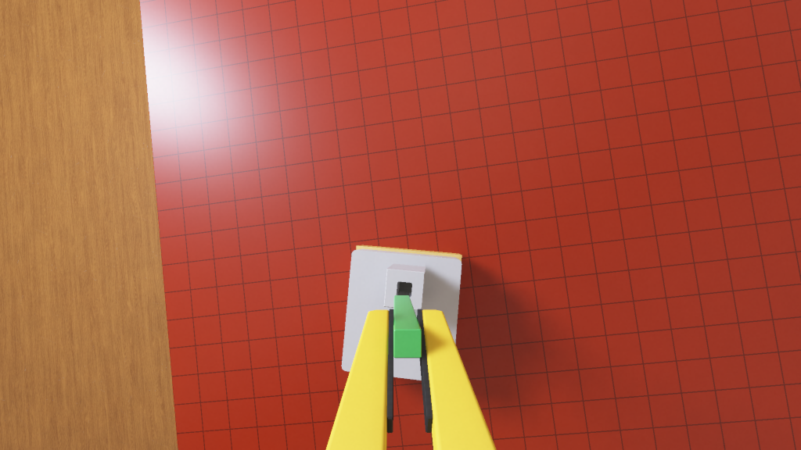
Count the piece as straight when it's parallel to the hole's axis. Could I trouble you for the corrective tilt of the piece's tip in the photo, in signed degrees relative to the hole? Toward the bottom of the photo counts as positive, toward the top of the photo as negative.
-3°
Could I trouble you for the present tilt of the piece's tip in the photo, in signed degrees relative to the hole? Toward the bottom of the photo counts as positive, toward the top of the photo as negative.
+3°
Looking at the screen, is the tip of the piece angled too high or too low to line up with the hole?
Too low
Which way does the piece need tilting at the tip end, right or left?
Right
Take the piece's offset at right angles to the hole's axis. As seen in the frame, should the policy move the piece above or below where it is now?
Above
